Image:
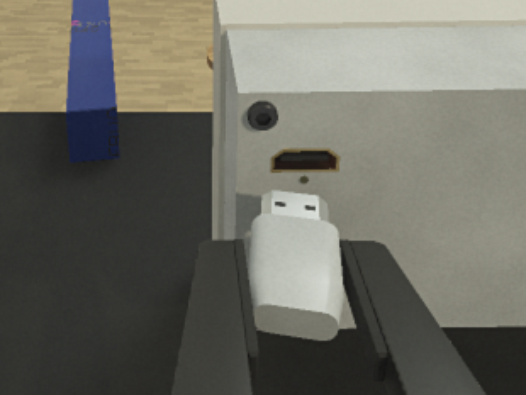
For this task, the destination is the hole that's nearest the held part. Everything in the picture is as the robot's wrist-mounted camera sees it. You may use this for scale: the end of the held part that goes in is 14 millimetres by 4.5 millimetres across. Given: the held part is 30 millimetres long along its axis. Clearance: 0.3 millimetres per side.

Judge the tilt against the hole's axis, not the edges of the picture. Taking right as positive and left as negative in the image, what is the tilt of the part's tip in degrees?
10°
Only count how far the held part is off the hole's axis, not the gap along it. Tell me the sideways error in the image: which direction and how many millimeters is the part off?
Left, 4.8 mm
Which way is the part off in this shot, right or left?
It's off to the left.
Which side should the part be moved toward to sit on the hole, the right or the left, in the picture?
right
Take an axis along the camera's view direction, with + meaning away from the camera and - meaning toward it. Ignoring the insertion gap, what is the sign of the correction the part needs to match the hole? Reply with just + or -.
-
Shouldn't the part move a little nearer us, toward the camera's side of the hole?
Yes
